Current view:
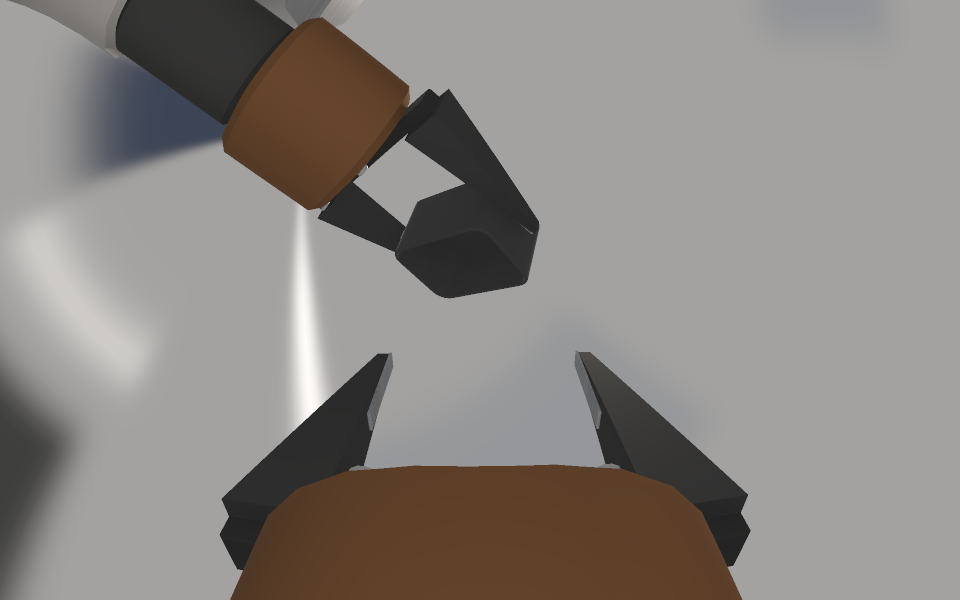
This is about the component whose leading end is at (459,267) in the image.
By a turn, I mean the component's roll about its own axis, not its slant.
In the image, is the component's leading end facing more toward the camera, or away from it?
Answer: toward

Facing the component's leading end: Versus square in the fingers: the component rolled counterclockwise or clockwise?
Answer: clockwise

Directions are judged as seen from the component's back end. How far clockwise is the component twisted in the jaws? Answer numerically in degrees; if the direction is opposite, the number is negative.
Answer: -11
